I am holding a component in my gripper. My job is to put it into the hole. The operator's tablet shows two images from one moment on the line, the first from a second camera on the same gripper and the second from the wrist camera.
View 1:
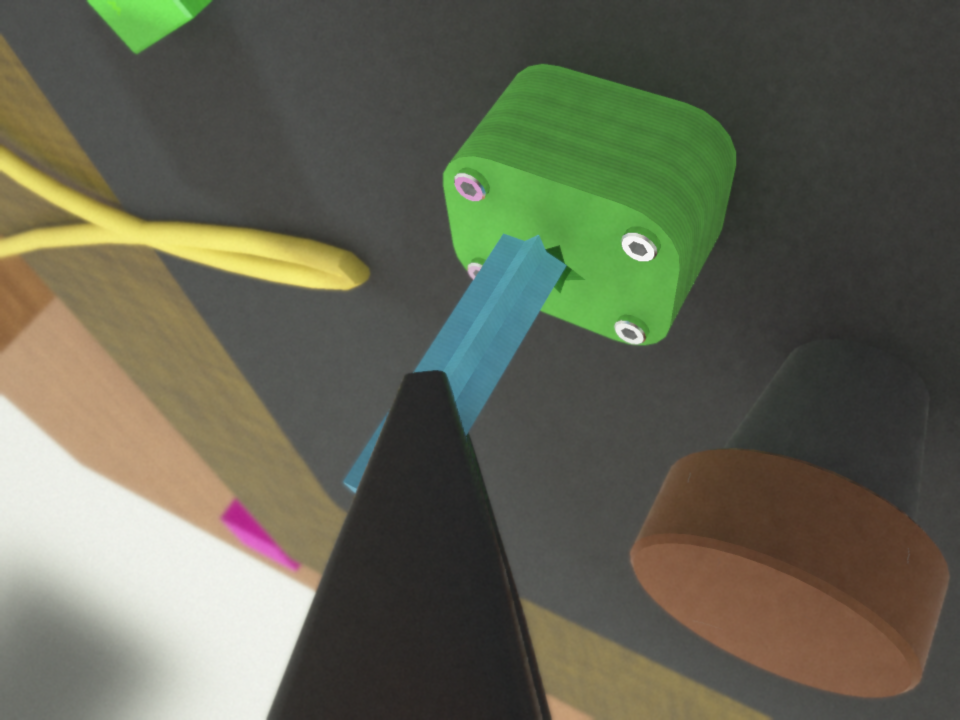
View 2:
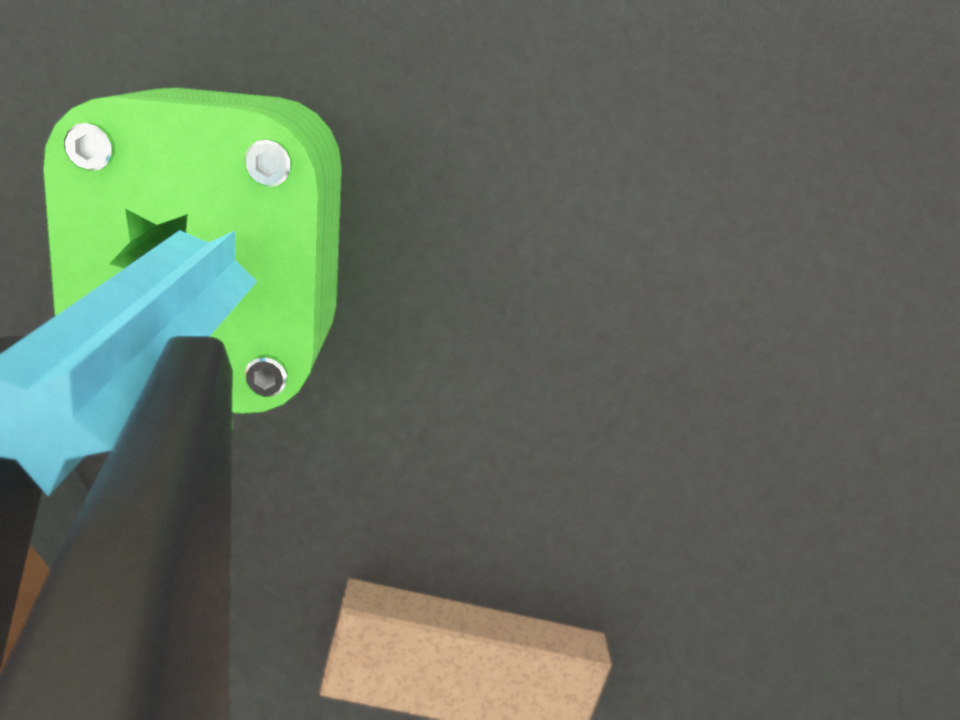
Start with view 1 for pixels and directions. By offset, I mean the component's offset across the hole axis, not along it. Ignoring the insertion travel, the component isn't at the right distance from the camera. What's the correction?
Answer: Move it farther from the camera.

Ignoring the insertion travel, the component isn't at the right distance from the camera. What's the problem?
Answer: It's too close to the camera.

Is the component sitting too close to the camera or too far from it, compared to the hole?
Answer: Too close

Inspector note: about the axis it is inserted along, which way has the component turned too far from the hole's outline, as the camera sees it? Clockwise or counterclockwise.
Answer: counterclockwise

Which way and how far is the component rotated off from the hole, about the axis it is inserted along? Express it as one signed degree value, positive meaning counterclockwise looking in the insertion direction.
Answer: +5.3°

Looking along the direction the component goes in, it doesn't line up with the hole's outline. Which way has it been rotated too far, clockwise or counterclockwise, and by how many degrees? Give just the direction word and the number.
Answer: counterclockwise 5.3

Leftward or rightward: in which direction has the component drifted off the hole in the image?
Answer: Leftward

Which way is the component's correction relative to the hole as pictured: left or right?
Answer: Right
